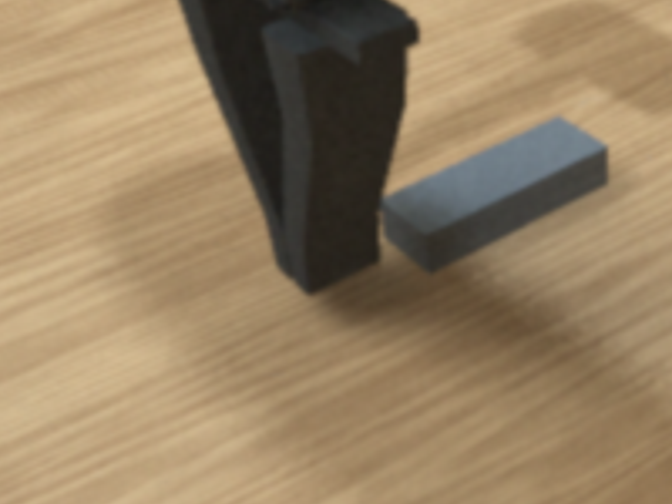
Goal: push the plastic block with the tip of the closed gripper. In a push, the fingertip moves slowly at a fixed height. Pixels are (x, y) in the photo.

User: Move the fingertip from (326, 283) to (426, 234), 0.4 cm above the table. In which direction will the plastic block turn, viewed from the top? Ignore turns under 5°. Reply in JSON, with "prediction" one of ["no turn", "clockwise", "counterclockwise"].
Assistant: {"prediction": "no turn"}

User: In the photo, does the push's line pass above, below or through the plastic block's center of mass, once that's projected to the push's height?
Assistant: Through it

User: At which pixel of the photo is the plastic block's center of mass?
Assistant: (497, 191)

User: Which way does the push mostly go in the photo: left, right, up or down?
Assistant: right
